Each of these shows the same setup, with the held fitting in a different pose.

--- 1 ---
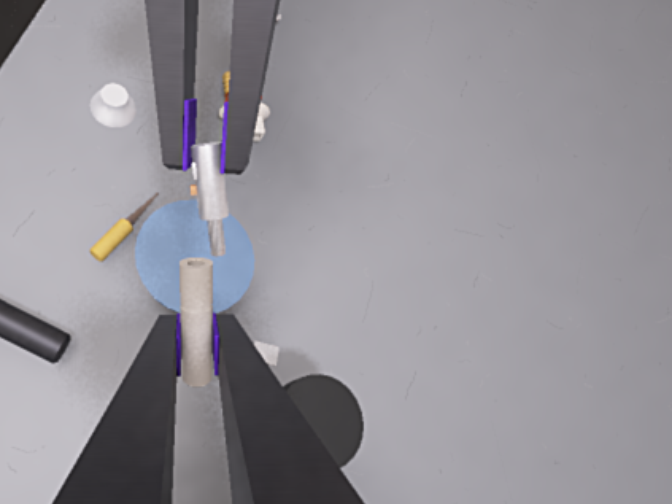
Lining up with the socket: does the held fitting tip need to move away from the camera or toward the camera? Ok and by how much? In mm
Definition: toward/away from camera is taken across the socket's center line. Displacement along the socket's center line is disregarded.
Toward, 7.6 mm
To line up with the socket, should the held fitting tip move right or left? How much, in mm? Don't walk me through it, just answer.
Left, 7.6 mm
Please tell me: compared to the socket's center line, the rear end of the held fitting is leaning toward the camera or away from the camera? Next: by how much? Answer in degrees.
Away, 2°
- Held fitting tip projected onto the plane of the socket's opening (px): [218, 255]

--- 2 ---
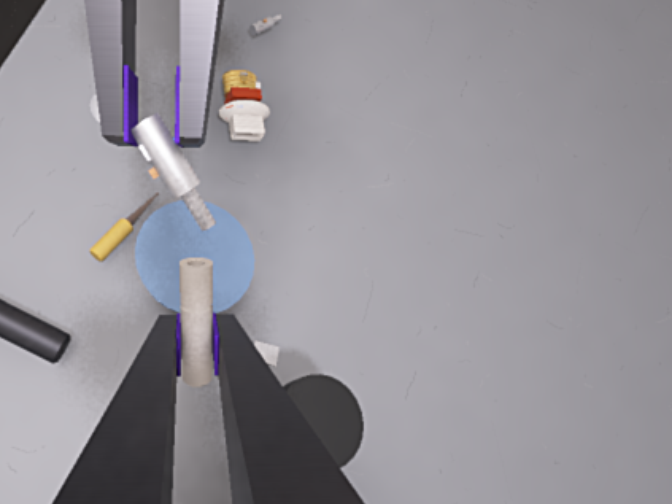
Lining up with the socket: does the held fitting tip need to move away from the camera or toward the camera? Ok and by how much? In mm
Away, 1.9 mm
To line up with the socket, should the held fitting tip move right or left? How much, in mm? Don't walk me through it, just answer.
Left, 4.3 mm
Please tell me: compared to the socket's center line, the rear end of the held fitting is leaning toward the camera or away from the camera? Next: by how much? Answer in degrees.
Away, 4°
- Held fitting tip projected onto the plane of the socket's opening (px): [209, 265]

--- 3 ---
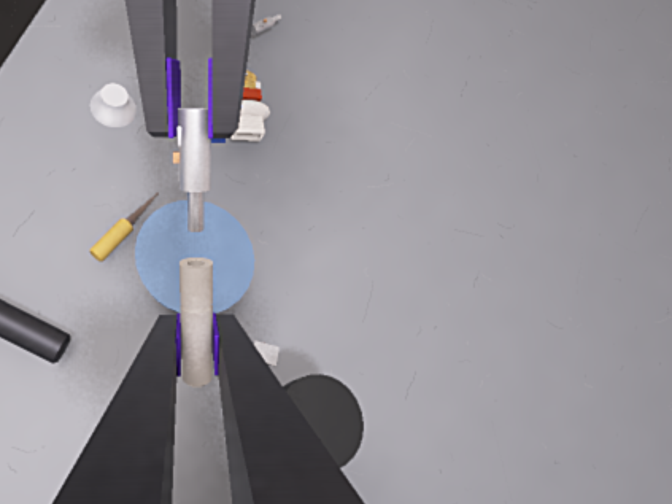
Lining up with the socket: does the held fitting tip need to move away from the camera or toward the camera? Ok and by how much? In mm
0.0 mm
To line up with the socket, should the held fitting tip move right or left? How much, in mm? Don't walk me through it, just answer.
0.0 mm
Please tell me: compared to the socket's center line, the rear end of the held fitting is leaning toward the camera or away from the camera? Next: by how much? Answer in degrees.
0°
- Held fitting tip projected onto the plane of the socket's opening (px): [196, 262]

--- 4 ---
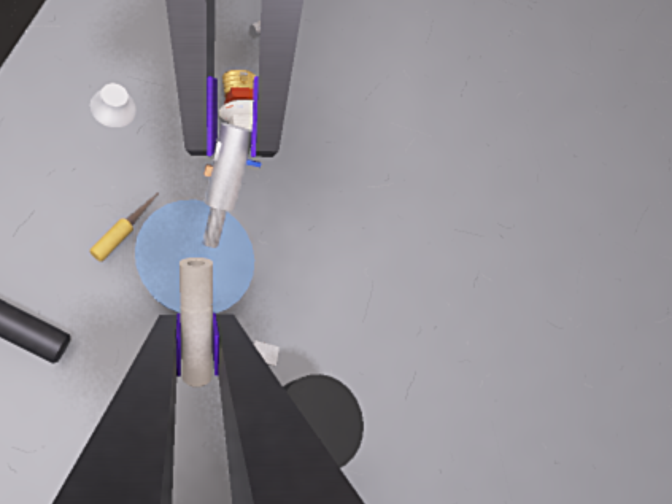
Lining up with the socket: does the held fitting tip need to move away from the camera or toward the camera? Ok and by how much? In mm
Away, 2.6 mm
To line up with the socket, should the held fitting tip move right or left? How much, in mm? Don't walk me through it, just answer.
Left, 4.6 mm
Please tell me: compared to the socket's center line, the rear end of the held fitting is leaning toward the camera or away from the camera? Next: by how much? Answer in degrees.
Toward, 2°
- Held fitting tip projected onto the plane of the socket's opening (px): [210, 265]

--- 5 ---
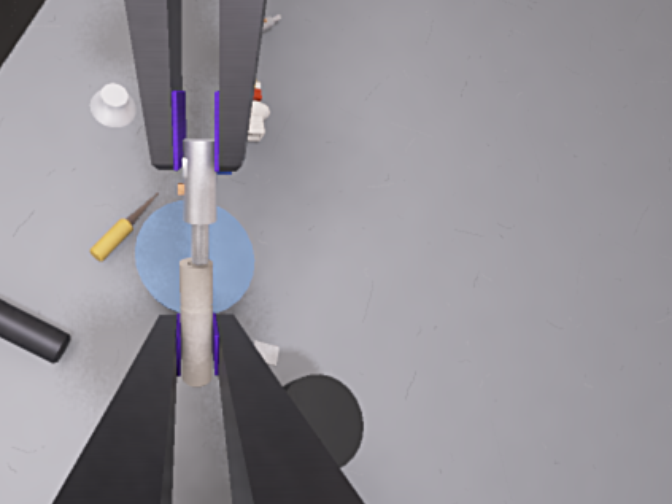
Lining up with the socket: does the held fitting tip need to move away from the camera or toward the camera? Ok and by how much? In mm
Away, 7.4 mm
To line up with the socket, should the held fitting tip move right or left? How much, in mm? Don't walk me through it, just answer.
Left, 1.3 mm
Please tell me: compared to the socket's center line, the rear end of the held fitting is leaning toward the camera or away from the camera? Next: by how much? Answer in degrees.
Away, 2°
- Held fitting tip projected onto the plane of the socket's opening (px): [200, 271]

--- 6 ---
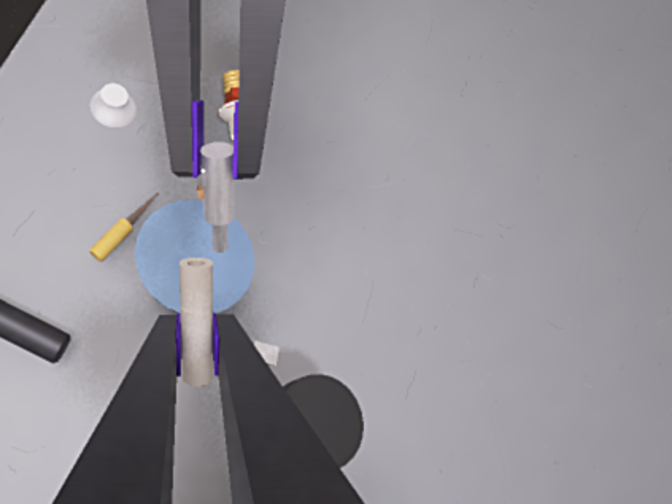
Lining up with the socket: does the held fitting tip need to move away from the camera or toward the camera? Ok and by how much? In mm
Toward, 8.3 mm
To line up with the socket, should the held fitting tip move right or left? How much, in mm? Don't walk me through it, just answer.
Left, 8.2 mm
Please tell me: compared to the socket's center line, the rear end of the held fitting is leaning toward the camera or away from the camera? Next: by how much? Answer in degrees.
Toward, 20°
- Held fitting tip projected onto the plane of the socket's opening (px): [220, 254]

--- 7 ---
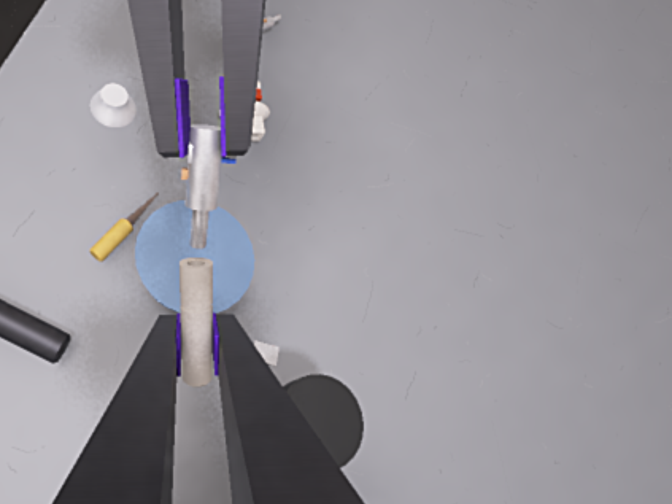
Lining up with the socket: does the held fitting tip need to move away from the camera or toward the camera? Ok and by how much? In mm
Away, 1.7 mm
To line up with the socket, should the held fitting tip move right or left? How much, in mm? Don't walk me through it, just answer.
Left, 0.7 mm
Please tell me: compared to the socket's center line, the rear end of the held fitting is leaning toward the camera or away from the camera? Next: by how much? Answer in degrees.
Toward, 3°
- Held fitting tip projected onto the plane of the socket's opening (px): [198, 264]

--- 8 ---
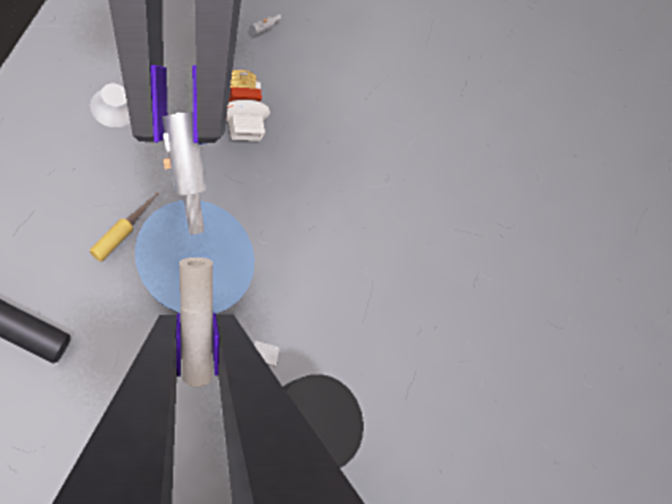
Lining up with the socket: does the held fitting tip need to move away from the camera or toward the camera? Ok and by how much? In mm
Toward, 1.8 mm
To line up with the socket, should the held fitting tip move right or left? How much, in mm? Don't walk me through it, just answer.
Left, 0.3 mm
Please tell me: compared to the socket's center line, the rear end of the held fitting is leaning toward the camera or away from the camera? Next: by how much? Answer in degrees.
Away, 4°
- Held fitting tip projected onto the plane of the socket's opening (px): [197, 261]
